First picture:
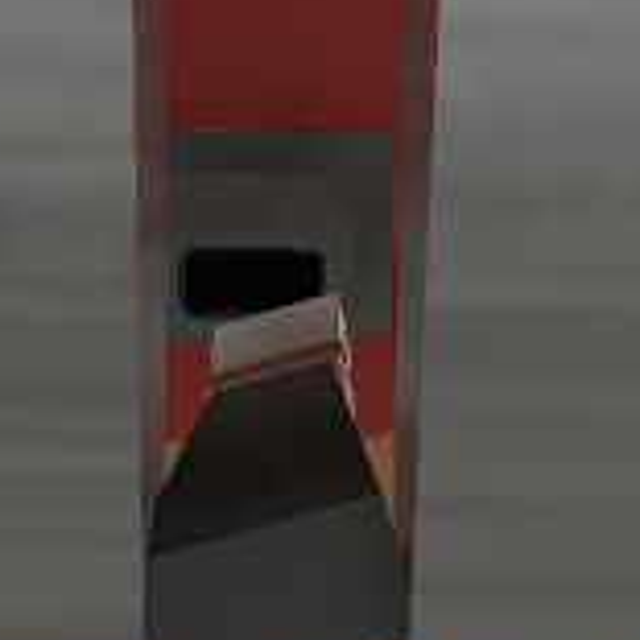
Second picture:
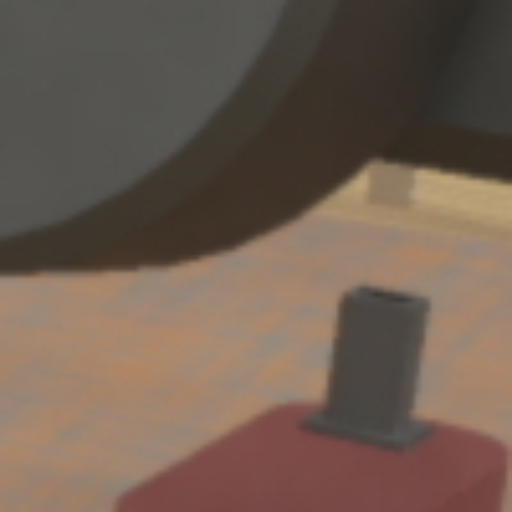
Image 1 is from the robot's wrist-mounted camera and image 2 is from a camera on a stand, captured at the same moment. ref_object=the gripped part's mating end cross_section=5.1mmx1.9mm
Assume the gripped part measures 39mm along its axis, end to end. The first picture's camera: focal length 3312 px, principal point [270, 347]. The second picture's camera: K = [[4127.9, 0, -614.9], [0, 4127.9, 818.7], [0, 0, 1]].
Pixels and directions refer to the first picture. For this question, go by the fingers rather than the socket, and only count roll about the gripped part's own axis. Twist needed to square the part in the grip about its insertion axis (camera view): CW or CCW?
CW

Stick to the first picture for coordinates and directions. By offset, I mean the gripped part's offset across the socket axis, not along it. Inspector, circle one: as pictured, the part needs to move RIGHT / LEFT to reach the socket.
Left

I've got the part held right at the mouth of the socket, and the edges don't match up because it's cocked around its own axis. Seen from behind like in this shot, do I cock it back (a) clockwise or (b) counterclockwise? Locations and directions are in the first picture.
a

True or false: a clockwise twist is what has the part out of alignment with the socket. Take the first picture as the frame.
False
